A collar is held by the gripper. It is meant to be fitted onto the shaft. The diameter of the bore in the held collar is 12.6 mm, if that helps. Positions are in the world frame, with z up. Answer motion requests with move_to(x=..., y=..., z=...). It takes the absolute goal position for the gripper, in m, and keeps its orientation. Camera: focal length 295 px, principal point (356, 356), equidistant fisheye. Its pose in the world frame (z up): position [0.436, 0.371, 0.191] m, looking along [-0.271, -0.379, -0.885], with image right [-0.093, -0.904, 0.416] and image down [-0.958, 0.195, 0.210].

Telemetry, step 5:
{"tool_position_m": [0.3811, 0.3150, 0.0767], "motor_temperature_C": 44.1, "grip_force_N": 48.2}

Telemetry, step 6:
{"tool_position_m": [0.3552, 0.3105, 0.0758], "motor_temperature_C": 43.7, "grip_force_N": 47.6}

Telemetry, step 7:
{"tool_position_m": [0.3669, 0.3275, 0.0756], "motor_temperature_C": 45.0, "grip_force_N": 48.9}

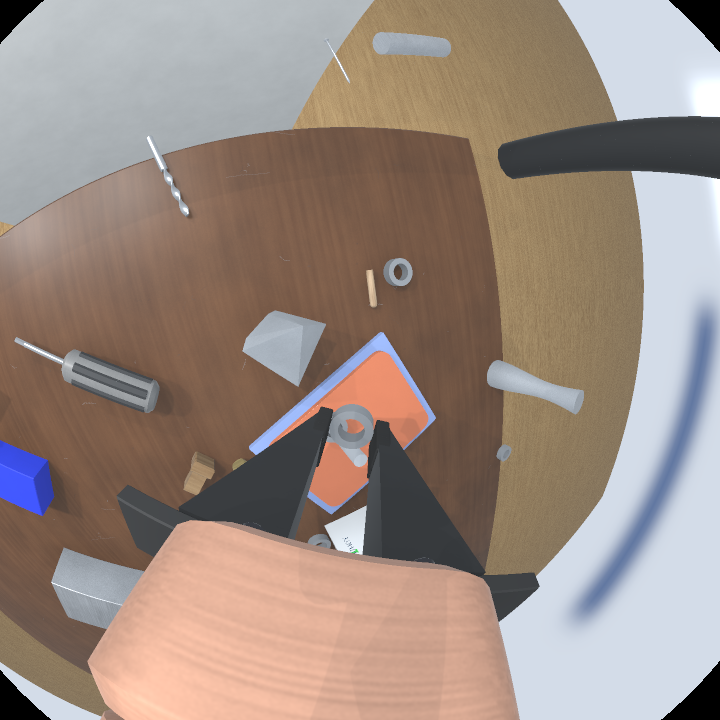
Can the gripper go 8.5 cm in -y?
move_to(x=0.3669, y=0.2425, z=0.0756)
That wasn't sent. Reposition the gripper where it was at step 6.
move_to(x=0.3552, y=0.3105, z=0.0758)
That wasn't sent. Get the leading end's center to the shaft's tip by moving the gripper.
move_to(x=0.3344, y=0.3210, z=0.0647)
